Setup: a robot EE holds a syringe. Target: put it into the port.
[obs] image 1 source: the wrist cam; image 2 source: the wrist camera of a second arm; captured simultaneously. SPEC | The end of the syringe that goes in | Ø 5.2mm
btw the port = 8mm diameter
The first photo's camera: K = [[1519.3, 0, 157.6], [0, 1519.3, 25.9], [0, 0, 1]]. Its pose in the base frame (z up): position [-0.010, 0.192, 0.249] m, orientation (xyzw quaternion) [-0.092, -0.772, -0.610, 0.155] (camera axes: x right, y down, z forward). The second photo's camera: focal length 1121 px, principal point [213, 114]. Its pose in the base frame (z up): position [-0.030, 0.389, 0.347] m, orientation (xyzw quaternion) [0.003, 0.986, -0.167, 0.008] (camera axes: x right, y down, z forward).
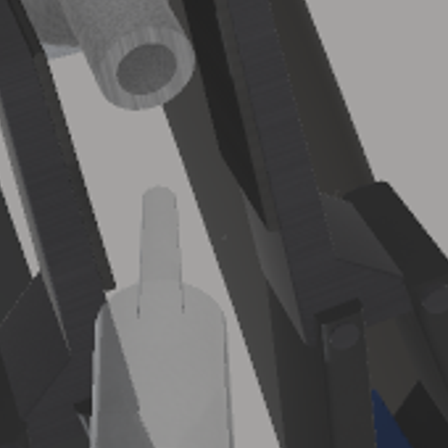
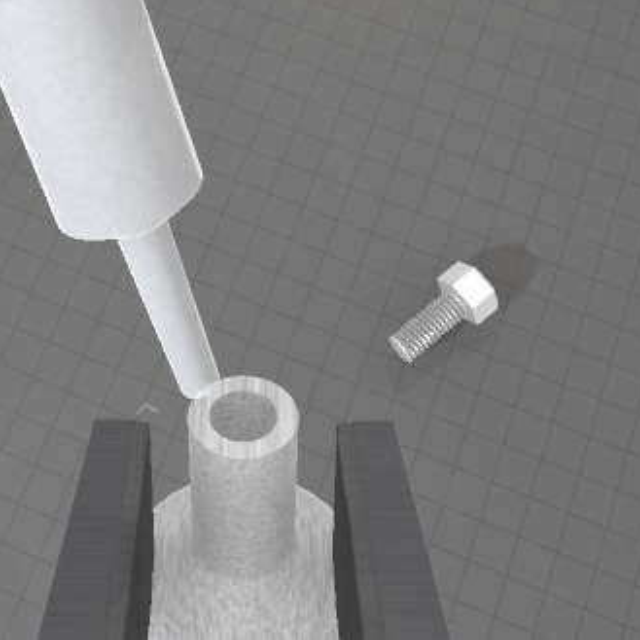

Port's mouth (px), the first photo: [146, 69]
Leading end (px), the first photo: [159, 199]
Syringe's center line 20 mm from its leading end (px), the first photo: [160, 312]
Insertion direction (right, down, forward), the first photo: [-0.30, -0.55, 0.78]
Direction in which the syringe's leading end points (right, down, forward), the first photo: [-0.01, -0.53, 0.85]
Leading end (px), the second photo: [200, 384]
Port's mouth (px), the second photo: [243, 415]
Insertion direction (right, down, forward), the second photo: [0.01, 0.85, 0.52]
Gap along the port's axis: 14 mm
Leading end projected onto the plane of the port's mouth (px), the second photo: [203, 476]
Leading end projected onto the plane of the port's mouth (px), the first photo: [127, 131]

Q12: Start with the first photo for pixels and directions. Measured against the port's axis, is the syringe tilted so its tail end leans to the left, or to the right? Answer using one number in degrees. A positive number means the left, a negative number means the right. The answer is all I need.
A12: 15

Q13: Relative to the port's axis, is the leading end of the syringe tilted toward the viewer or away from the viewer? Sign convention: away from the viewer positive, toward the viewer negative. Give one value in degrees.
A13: 9

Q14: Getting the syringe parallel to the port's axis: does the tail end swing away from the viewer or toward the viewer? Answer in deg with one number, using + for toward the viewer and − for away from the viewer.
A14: -9

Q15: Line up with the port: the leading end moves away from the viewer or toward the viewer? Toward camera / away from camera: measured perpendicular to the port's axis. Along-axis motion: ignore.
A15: Toward

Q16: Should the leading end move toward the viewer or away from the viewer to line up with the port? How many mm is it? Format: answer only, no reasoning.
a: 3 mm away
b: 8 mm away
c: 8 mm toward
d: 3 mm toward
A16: c
